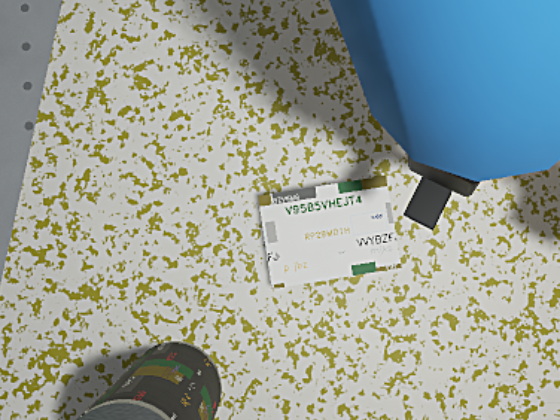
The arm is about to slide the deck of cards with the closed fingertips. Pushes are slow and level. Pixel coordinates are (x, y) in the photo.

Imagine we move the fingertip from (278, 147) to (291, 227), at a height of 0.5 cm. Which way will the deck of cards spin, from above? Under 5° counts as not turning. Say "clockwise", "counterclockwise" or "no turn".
counterclockwise
